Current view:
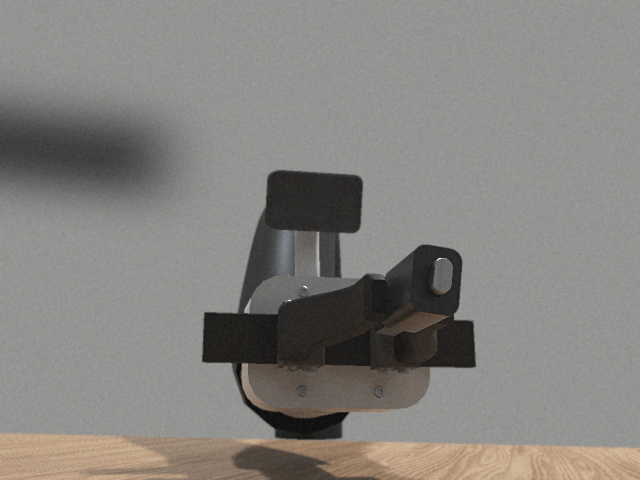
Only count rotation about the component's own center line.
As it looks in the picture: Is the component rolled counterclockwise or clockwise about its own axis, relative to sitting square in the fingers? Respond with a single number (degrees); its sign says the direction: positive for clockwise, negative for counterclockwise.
7.3
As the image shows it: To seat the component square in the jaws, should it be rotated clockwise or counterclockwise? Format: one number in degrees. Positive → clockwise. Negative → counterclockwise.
-7.3
